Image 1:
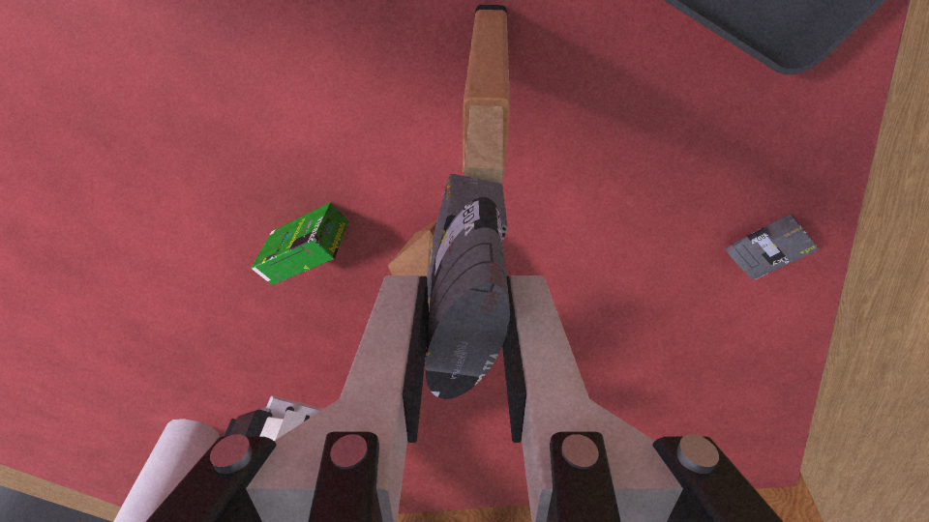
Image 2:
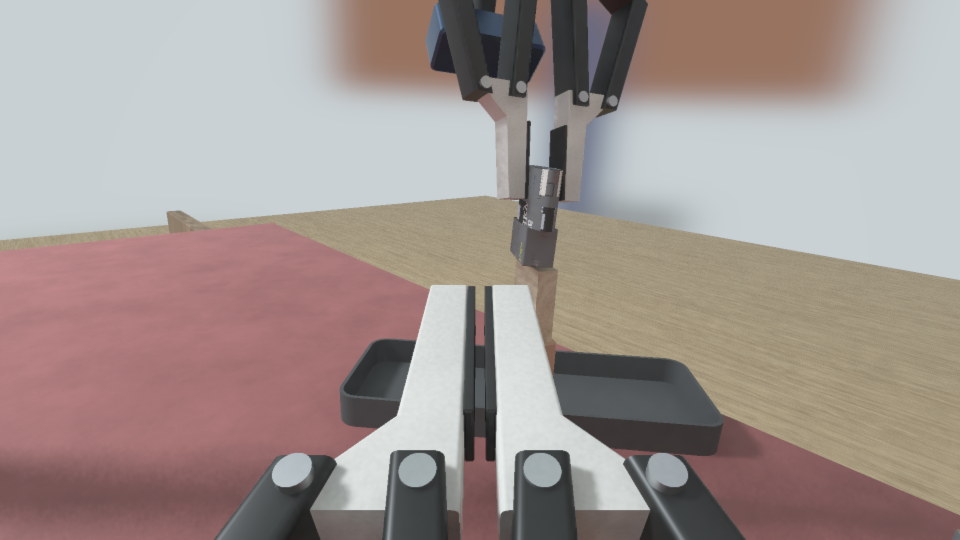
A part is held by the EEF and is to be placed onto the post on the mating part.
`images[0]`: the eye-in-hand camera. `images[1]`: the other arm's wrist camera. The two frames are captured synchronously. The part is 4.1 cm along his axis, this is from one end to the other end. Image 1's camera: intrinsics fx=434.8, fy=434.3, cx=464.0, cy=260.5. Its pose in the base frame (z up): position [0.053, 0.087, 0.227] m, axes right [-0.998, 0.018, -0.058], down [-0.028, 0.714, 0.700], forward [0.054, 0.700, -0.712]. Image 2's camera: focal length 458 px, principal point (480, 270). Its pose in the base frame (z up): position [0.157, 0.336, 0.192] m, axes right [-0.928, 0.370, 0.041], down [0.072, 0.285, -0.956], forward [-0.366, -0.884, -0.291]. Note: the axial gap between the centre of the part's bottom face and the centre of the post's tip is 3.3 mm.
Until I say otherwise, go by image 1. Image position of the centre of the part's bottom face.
(463, 221)
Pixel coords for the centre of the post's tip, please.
(481, 206)
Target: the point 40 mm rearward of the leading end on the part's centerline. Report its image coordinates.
(464, 347)
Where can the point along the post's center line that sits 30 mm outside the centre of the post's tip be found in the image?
(477, 291)
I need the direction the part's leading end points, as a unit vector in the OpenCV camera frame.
[0.00, -0.70, 0.72]
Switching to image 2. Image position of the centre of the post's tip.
(536, 263)
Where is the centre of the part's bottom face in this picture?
(530, 258)
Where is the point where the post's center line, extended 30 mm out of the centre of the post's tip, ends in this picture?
(541, 198)
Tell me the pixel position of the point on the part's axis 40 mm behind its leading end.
(541, 168)
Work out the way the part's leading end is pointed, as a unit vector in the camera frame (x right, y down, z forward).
[-0.10, 0.96, 0.26]
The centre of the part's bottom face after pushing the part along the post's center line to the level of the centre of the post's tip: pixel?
(529, 265)
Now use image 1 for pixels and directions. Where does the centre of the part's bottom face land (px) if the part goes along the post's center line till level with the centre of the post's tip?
(464, 213)
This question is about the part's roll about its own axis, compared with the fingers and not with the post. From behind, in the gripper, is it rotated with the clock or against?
with
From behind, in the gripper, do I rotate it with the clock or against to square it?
against
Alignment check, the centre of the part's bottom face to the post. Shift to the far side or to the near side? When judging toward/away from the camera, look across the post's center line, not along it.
Near side
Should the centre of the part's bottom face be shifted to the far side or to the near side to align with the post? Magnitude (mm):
Near side, 3 mm
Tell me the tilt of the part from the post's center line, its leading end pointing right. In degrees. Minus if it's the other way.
-4
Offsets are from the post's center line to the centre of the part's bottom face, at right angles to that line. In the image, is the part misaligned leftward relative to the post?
Yes
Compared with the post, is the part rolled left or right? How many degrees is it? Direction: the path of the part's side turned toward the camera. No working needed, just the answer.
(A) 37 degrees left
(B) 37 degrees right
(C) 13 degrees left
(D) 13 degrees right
D
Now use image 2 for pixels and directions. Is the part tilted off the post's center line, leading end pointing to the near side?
Yes
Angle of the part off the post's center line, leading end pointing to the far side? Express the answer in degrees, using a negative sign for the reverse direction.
-2
